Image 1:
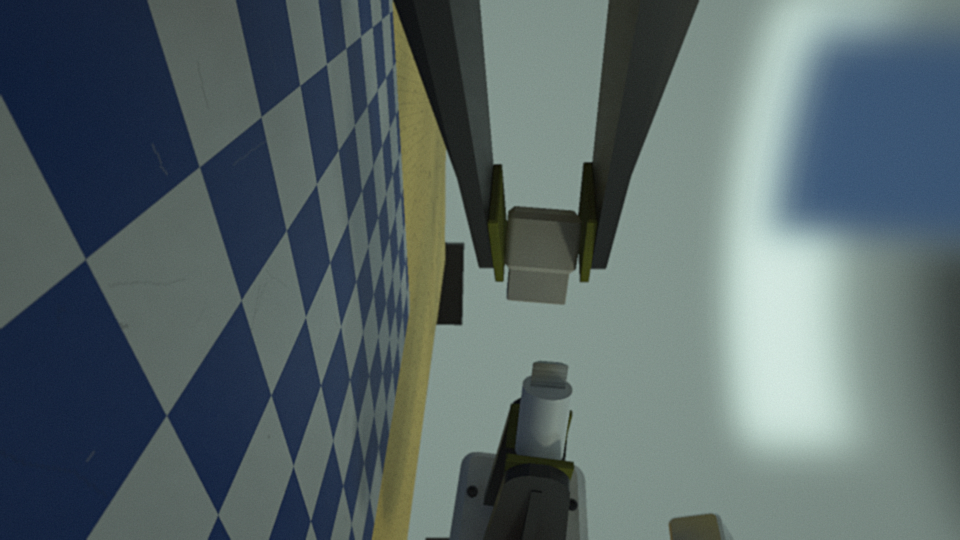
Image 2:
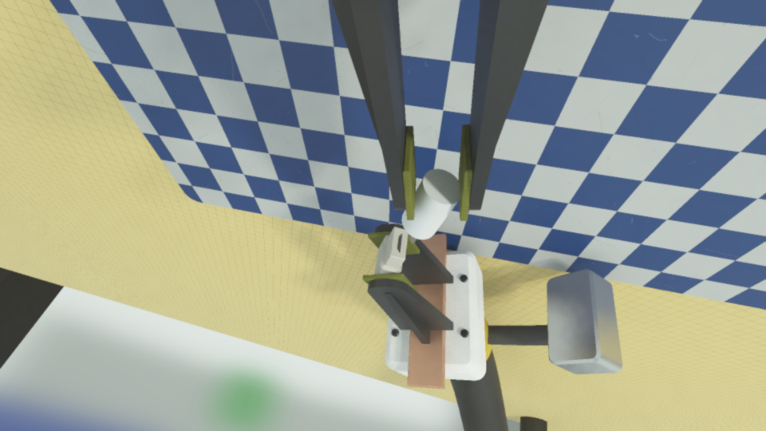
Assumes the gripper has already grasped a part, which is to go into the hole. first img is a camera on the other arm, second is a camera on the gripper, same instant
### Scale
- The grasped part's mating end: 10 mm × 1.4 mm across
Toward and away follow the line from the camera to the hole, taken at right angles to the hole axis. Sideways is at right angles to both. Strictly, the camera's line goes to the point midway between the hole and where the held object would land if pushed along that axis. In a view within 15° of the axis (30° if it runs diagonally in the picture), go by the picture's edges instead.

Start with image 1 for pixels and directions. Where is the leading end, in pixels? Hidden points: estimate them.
(550, 362)
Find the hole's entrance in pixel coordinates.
(535, 298)
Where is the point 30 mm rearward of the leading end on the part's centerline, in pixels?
(539, 449)
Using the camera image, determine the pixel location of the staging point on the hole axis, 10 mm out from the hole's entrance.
(531, 331)
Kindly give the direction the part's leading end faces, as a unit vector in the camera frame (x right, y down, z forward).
[0.07, -0.94, -0.32]
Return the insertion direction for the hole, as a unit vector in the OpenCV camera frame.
[0.07, -0.94, -0.32]
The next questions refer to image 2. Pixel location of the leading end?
(412, 233)
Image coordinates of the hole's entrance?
(399, 242)
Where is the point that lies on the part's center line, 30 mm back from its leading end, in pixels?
(442, 186)
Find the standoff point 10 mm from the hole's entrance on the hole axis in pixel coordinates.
(406, 231)
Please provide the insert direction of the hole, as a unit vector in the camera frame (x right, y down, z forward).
[-0.26, 0.54, 0.80]
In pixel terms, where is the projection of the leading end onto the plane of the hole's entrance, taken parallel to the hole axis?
(398, 255)
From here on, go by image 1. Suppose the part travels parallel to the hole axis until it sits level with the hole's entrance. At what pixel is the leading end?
(558, 300)
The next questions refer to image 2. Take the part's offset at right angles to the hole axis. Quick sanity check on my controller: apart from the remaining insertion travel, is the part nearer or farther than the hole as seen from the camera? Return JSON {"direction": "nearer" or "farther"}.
{"direction": "nearer"}
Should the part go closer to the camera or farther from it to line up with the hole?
Farther
